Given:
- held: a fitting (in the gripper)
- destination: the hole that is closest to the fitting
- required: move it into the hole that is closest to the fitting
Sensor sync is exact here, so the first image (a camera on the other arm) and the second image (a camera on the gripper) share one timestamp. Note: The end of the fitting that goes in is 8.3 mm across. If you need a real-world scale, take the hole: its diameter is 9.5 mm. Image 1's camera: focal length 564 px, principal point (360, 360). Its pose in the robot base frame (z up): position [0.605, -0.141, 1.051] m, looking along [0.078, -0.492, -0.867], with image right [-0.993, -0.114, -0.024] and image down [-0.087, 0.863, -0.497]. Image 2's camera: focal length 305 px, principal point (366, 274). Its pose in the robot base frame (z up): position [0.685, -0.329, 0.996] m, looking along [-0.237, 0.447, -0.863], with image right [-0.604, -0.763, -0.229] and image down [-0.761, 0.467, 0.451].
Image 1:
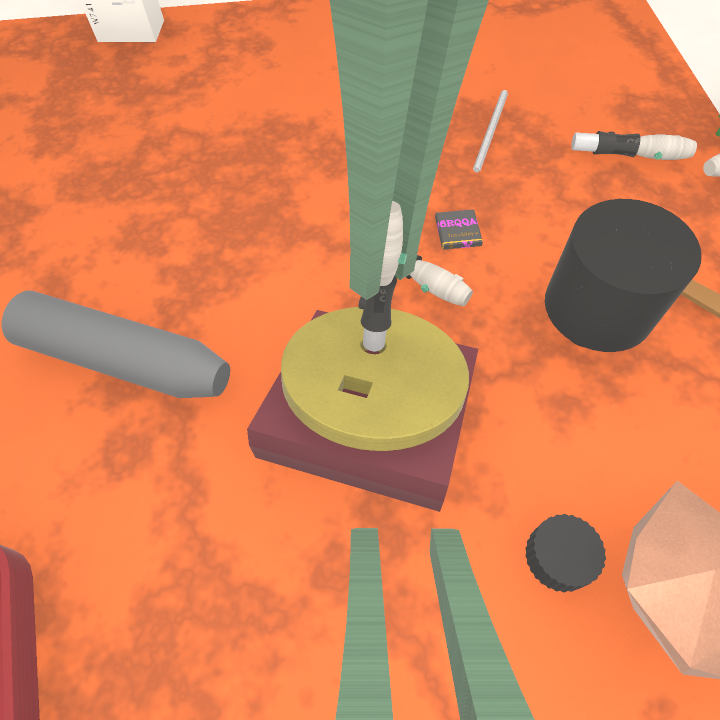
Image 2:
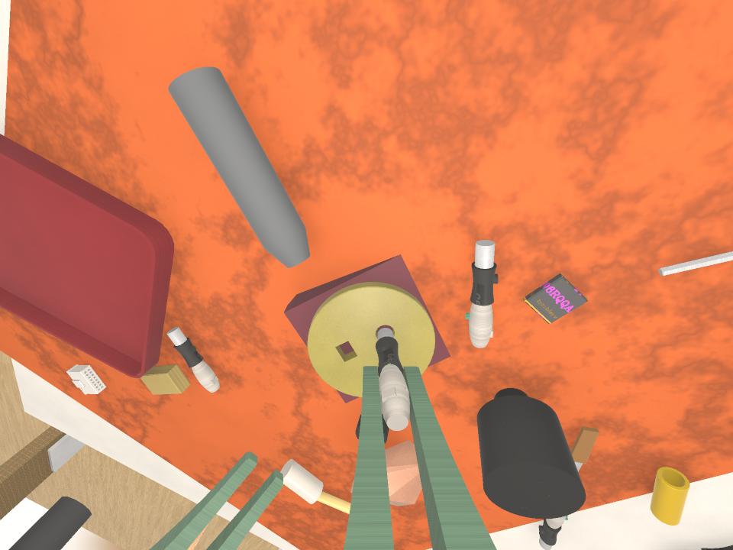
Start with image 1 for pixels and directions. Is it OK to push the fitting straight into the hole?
Yes. It's lined up and straight, so push it straight in.
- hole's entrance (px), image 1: (373, 345)
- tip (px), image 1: (373, 344)
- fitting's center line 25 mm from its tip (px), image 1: (379, 291)
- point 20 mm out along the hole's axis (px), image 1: (377, 302)
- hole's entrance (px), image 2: (385, 333)
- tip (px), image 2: (385, 334)
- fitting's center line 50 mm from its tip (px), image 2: (395, 406)
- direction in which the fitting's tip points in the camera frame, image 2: [-0.02, -0.35, 0.94]
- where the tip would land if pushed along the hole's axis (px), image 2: (385, 333)
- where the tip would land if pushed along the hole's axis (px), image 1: (373, 345)
